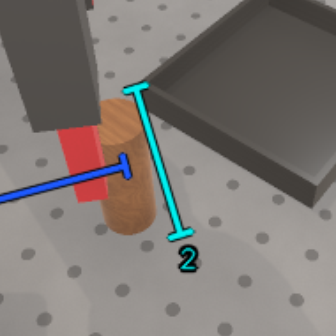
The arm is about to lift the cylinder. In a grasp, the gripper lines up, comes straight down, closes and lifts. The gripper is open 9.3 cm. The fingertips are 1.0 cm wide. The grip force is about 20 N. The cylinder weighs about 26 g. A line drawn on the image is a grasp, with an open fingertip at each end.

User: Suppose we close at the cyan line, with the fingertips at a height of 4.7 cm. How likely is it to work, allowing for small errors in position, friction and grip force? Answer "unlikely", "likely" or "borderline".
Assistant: unlikely
